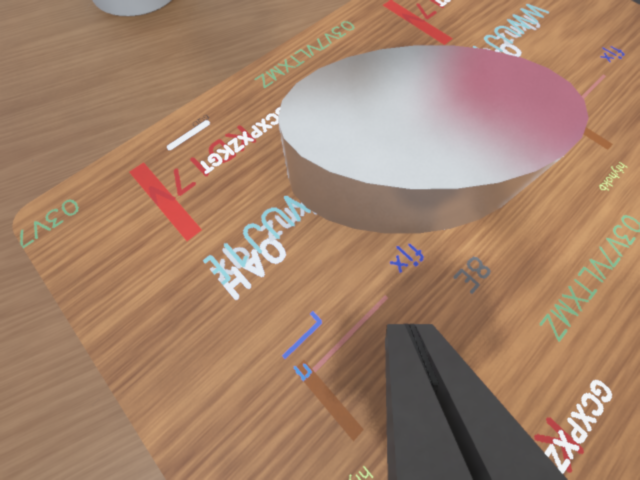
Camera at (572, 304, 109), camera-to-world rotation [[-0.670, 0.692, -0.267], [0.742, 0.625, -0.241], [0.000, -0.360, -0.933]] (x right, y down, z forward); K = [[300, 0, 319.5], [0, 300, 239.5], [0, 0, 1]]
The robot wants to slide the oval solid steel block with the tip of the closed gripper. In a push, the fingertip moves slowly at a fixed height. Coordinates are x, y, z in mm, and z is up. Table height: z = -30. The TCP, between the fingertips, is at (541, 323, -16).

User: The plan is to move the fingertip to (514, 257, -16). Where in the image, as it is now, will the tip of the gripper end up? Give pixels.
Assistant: (328, 188)

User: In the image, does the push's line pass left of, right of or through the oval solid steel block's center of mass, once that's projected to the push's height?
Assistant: Left of it

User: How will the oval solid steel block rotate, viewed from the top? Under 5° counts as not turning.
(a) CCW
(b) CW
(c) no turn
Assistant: b
